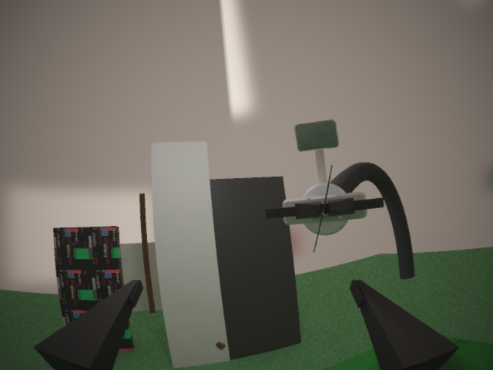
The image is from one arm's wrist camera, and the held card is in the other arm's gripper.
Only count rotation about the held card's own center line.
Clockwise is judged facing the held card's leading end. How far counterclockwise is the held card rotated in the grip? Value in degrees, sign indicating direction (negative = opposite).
-17

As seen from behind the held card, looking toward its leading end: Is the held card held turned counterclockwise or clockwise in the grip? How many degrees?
17° counterclockwise

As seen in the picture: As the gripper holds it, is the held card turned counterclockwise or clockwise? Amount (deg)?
17° clockwise

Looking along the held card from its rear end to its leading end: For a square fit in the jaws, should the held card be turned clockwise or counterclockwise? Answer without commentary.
Clockwise
